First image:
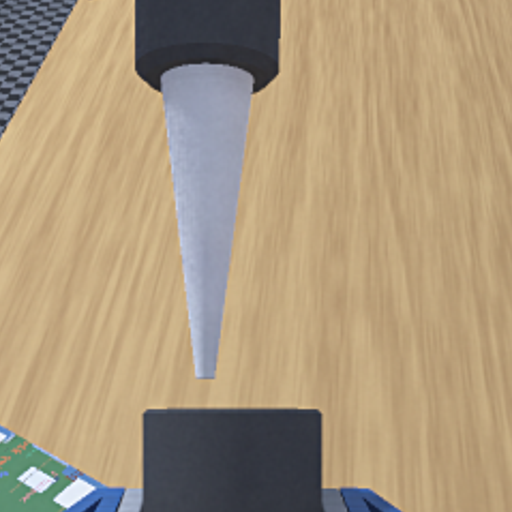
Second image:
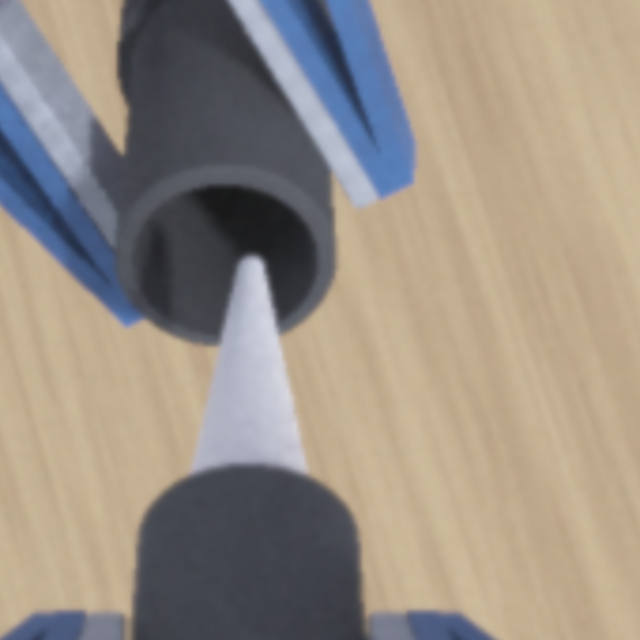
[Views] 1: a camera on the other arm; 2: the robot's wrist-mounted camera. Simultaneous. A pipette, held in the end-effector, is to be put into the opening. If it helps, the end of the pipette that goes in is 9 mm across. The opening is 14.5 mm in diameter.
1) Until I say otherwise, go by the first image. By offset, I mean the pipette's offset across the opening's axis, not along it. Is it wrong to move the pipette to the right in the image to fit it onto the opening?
No
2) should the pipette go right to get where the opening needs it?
yes
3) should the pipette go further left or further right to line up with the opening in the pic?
further right
